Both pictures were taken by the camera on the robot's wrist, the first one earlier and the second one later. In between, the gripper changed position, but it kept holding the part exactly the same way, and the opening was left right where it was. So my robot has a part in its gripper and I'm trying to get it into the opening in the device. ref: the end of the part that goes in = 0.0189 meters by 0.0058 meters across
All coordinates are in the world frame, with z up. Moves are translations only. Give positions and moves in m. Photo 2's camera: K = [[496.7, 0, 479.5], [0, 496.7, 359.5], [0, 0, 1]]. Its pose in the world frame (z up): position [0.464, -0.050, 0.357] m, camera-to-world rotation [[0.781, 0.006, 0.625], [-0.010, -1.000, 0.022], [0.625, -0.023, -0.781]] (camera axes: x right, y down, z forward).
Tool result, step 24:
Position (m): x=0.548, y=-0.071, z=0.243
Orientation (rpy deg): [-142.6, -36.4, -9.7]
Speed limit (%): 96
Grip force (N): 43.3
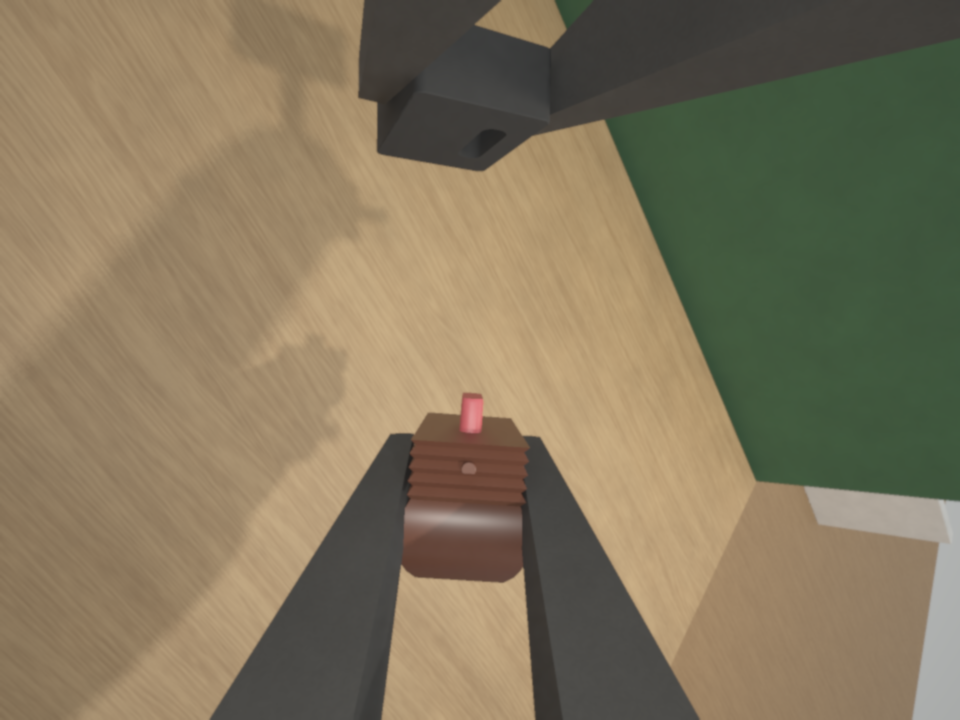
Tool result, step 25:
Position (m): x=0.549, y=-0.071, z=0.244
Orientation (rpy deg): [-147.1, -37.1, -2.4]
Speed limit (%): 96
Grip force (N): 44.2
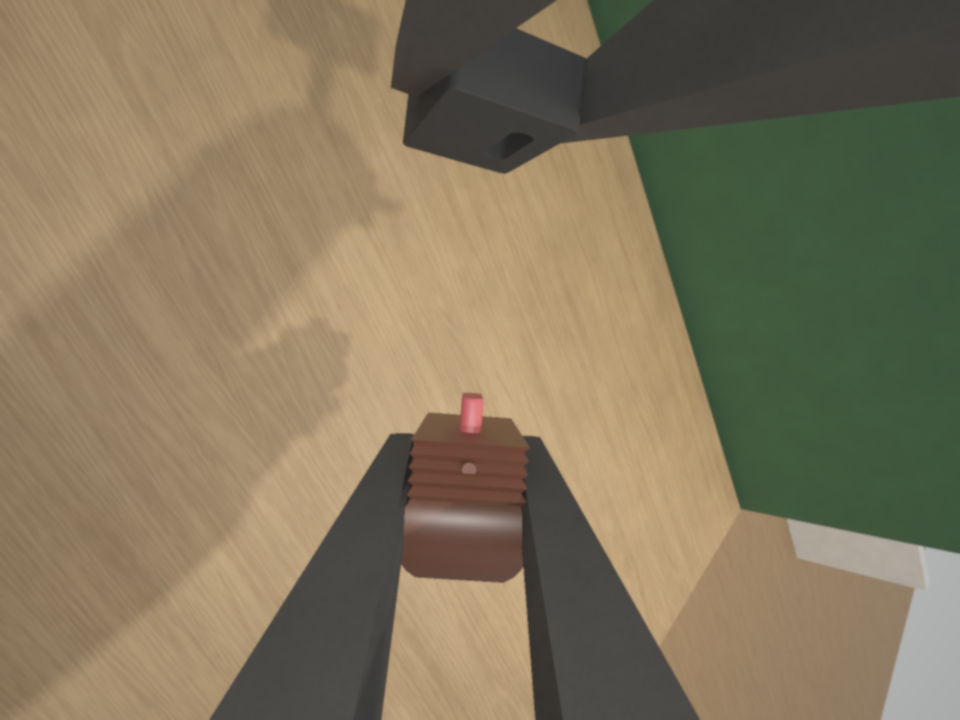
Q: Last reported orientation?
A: [-147.1, -37.1, -2.4]
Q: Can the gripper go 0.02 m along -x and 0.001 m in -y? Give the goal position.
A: x=0.529, y=-0.072, z=0.244
